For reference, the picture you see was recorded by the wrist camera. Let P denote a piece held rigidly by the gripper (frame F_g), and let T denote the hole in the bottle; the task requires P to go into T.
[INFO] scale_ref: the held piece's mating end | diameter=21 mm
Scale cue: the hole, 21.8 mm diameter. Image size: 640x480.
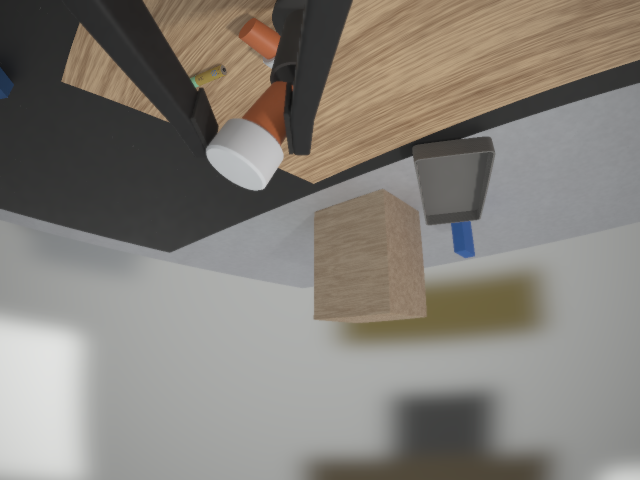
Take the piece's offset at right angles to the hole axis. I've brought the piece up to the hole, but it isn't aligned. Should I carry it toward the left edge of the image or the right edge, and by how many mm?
The right edge, 2.7 mm

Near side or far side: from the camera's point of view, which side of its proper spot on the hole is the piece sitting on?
Far side

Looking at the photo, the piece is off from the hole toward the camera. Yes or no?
No

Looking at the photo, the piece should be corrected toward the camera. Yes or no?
Yes

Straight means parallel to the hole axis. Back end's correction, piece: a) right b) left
a
